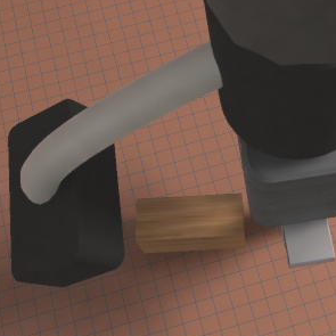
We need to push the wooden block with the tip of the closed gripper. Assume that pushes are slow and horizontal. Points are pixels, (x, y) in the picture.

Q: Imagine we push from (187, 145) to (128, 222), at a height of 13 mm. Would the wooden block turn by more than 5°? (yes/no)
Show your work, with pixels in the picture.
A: In the picture, it goes mostly down.
The center of mass is at (192, 223).
The push's line passes left of the center of mass.
Pushing down, left of the center of mass, turns it counterclockwise.
Answer: yes
